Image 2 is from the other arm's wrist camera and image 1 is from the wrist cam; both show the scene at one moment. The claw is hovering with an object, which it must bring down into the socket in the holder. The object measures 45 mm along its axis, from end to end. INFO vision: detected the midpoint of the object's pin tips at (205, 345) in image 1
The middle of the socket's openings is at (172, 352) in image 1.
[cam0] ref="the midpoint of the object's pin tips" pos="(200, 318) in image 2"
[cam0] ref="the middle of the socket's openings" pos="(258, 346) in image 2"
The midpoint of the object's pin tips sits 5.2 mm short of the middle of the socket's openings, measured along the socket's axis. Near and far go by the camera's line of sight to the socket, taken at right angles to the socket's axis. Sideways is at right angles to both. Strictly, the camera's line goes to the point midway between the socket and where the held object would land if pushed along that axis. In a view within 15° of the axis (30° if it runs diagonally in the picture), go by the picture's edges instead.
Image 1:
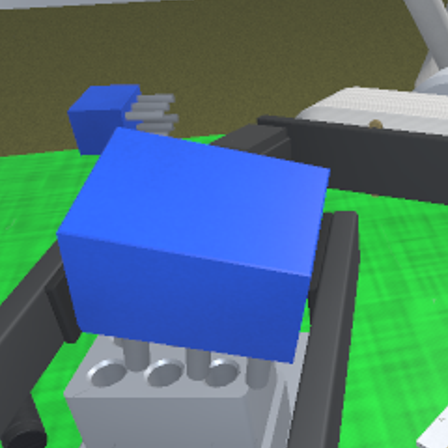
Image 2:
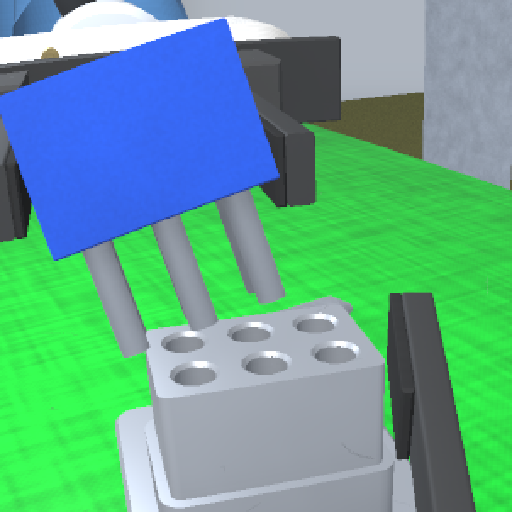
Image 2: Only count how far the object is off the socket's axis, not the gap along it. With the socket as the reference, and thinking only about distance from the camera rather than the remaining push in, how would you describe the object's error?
Further from the camera than the target
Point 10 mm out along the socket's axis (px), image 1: (163, 318)
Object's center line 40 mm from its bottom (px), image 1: (208, 218)

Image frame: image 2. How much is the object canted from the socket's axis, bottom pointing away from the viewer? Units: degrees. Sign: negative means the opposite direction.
-11.9

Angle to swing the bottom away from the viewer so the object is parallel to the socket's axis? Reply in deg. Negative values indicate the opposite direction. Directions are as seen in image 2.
11.9

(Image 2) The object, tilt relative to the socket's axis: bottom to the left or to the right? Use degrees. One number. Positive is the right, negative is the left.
15.8
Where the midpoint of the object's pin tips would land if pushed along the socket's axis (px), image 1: (209, 363)
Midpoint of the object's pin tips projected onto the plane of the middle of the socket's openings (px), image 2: (203, 345)
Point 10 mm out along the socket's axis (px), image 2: (255, 293)

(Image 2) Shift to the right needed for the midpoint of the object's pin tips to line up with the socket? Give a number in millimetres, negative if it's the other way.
9.5
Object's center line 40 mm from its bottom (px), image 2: (121, 95)

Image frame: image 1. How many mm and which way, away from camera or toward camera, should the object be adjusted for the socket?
6.9 mm away from the camera.
